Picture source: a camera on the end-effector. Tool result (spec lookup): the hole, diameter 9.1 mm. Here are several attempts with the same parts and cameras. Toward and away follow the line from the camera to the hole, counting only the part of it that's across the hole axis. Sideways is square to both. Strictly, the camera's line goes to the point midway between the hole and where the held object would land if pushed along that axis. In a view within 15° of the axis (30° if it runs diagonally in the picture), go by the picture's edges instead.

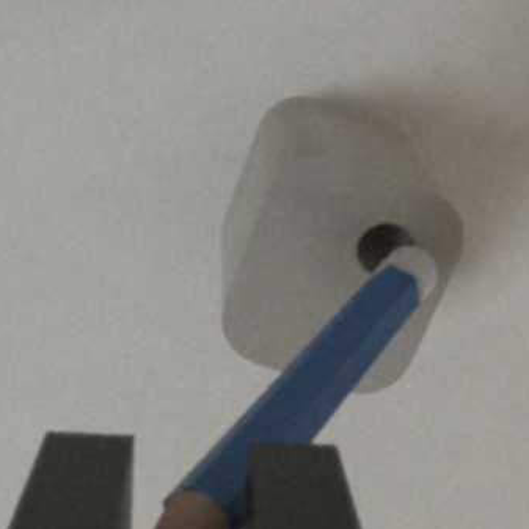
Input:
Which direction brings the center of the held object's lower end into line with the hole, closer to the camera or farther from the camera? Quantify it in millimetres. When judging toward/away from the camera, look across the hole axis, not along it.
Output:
closer, 3 mm
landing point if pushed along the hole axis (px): [408, 260]
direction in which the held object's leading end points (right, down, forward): [0.44, -0.34, 0.83]

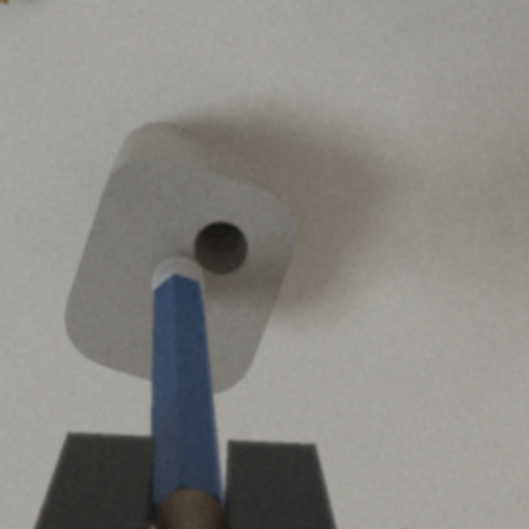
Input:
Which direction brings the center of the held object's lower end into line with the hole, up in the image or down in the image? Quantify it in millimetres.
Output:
up, 5 mm
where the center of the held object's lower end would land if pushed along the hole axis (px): [178, 276]
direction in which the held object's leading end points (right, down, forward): [-0.03, -0.31, 0.95]

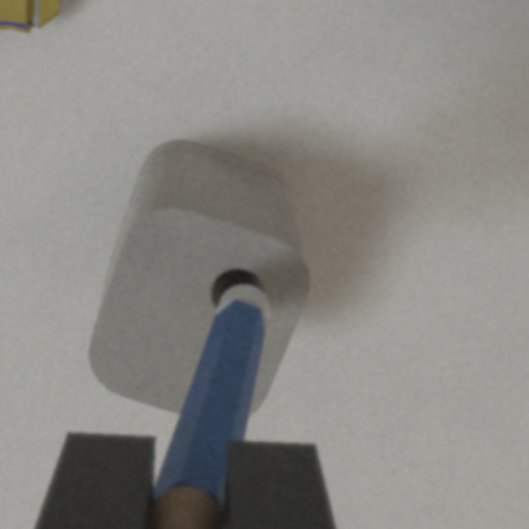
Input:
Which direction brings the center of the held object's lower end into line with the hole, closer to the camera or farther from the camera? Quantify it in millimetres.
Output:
farther, 1 mm
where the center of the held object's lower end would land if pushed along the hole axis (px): [244, 289]
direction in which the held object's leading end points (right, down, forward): [0.12, -0.25, 0.96]

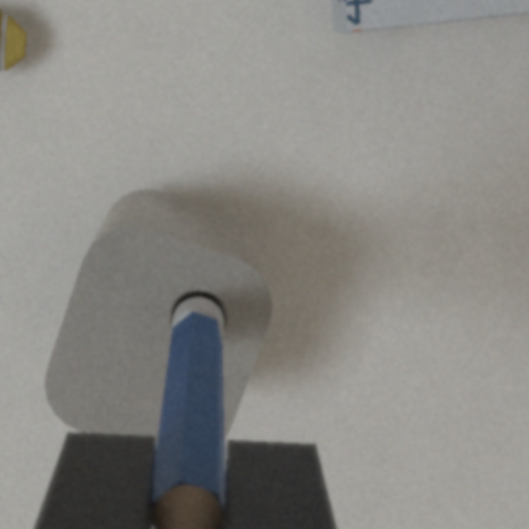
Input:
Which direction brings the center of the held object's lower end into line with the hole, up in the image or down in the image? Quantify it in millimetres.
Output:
0 mm
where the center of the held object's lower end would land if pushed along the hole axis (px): [198, 318]
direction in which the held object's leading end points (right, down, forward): [0.02, -0.22, 0.97]

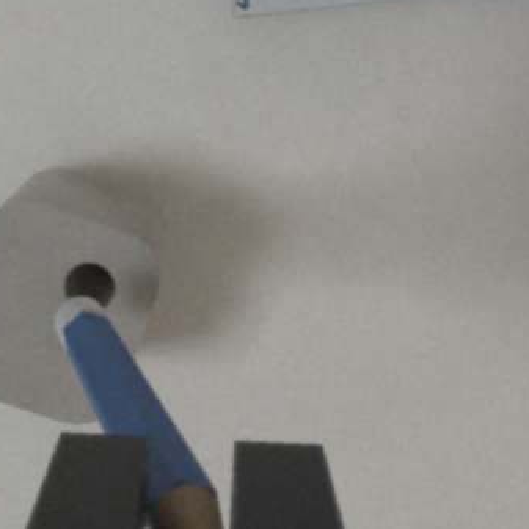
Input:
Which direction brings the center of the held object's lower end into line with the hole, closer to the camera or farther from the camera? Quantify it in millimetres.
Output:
closer, 1 mm
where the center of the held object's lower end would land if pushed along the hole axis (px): [89, 296]
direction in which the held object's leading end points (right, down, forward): [-0.23, -0.22, 0.95]

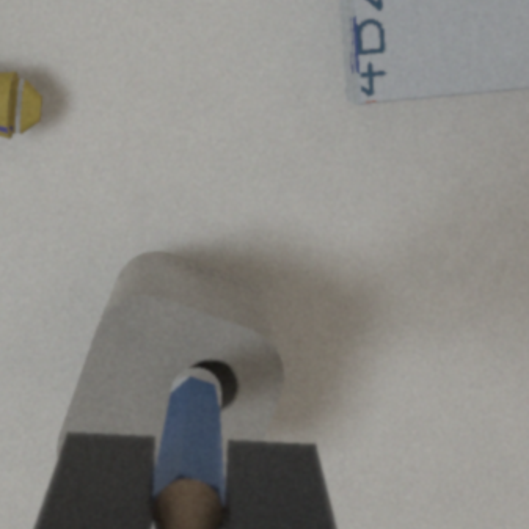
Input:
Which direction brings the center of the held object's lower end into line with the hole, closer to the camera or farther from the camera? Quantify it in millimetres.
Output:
closer, 1 mm
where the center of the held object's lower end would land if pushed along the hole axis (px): [195, 390]
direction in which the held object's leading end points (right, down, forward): [0.01, -0.06, 1.00]
